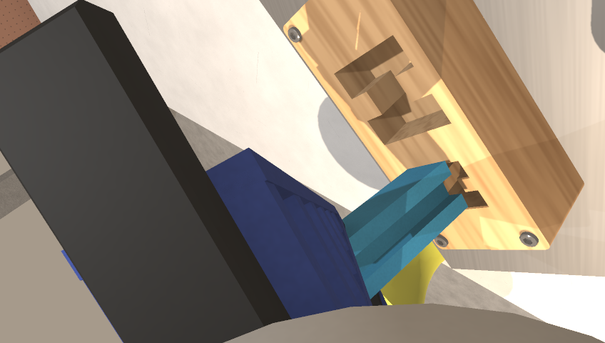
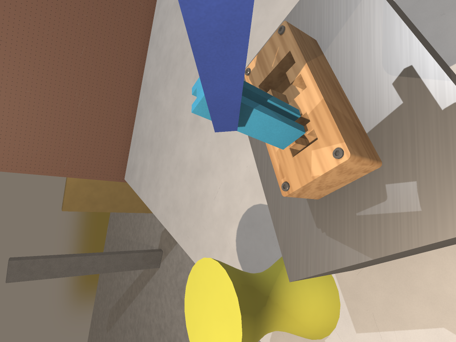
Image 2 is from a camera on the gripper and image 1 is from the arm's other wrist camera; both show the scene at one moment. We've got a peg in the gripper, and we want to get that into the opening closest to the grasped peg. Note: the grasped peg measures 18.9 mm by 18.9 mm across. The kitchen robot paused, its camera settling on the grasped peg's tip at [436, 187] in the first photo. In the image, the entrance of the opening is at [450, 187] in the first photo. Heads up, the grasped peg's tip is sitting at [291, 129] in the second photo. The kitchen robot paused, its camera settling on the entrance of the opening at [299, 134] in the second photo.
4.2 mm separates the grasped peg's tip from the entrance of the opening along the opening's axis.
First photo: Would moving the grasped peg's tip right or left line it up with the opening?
Right
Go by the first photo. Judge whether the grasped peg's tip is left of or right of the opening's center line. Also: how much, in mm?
Left, 4 mm
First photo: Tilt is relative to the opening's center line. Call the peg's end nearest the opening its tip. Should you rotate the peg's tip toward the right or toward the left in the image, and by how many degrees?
Toward the left, 8°
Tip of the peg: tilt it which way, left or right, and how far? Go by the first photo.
8° to the left
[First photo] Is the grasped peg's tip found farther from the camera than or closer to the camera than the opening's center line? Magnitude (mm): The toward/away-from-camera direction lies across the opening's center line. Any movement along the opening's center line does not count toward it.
Closer, 1 mm
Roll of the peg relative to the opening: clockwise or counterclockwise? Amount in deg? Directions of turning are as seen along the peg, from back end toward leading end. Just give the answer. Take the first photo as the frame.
Clockwise, 1°
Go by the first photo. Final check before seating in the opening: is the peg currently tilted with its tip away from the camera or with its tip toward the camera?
It is tilted with its tip 5° away from the camera.
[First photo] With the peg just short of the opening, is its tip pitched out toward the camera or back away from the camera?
Back away from the camera
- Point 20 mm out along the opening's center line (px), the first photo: [423, 222]
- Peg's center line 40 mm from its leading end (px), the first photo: [366, 246]
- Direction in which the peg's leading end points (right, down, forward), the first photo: [0.73, -0.47, 0.49]
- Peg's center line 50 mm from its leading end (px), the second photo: [225, 99]
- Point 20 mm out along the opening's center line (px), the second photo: [276, 128]
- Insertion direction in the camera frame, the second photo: [0.81, 0.11, 0.57]
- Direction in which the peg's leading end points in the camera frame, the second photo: [0.83, 0.25, 0.50]
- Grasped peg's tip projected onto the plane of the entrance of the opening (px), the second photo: [295, 131]
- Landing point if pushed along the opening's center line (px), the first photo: [442, 180]
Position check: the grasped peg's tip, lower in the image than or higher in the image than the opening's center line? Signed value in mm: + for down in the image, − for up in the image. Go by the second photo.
-2
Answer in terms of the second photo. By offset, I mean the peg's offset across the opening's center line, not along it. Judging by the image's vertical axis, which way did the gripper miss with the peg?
Up
